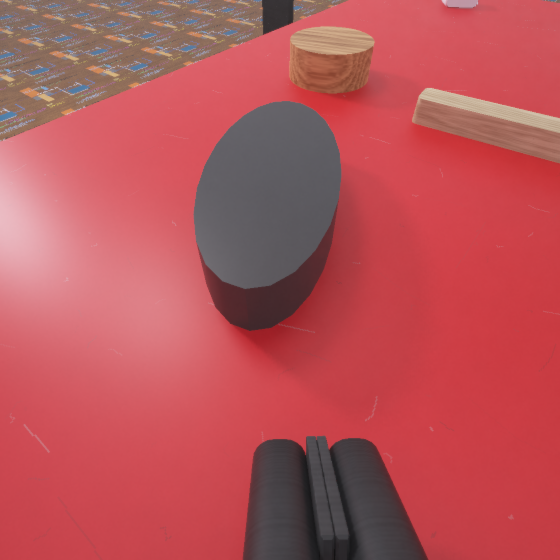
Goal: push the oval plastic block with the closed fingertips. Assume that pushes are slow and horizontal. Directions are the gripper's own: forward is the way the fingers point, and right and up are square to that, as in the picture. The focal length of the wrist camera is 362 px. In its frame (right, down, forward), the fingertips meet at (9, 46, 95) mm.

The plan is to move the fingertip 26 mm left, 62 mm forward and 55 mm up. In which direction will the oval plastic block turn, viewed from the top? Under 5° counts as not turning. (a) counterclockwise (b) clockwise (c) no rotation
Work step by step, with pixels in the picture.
The push goes from (315, 455) to (237, 239).
In the picture, it goes mostly up.
The center of mass is at (272, 192).
The push's line passes left of the center of mass.
Pushing up, left of the center of mass, turns it clockwise.
Answer: b
